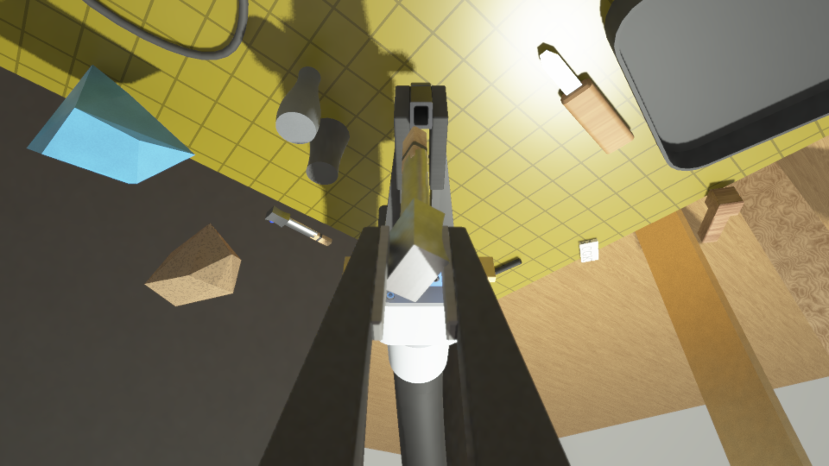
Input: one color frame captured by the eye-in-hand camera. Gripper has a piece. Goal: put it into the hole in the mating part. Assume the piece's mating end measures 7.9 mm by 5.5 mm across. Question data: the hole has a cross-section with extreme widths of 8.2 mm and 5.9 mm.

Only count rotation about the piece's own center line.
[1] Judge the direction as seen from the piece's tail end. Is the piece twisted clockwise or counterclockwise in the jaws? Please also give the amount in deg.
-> Clockwise, 31°
